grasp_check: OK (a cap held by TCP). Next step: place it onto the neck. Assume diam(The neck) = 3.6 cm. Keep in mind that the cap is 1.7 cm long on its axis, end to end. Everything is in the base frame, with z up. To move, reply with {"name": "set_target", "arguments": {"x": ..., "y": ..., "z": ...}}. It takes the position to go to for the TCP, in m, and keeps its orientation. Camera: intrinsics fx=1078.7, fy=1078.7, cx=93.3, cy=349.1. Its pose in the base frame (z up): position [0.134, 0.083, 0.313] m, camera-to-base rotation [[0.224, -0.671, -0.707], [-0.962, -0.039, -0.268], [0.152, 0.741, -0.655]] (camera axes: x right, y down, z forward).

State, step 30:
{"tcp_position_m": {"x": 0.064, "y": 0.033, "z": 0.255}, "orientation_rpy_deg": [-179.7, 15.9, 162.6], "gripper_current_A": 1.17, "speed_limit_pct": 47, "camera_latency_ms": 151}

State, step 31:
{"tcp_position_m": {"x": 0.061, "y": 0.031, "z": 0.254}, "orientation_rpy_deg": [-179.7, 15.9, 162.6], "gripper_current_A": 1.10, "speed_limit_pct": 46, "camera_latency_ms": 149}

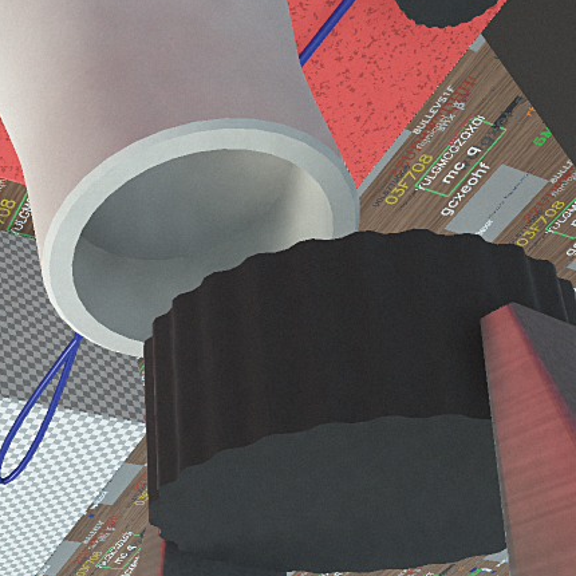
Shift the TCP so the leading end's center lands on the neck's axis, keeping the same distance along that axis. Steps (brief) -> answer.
Now at {"x": 0.061, "y": 0.031, "z": 0.254}
Move by {"x": -0.005, "y": 0.010, "z": 0.000}
x: 0.061 - 0.005 = 0.056
y: 0.031 + 0.010 = 0.041
z: 0.254 + 0.000 = 0.254
Answer: {"name": "set_target", "arguments": {"x": 0.056, "y": 0.041, "z": 0.254}}

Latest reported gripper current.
1.10 A

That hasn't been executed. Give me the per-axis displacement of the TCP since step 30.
{"x": -0.003, "y": -0.002, "z": -0.001}

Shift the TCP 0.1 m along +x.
{"name": "set_target", "arguments": {"x": 0.161, "y": 0.031, "z": 0.254}}
